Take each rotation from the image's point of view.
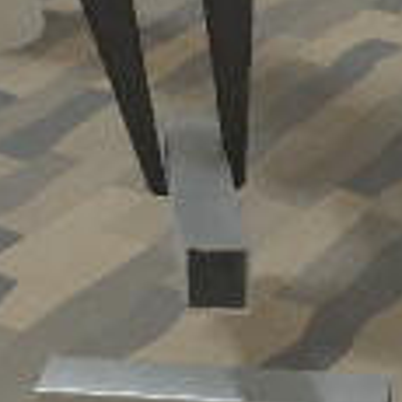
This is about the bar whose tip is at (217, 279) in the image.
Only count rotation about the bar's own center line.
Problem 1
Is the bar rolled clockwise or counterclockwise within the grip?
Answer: clockwise
